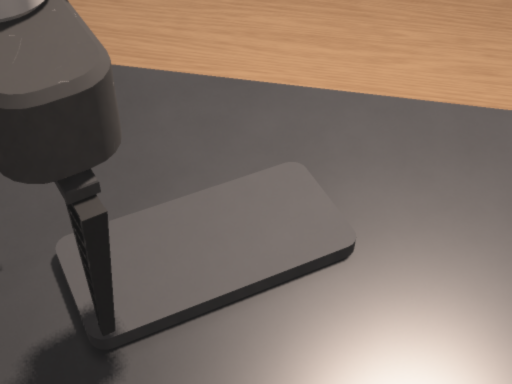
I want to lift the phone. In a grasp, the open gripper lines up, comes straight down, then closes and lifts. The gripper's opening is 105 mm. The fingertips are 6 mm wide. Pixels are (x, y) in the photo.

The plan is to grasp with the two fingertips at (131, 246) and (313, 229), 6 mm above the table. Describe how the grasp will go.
A finger hits the phone on the way in.
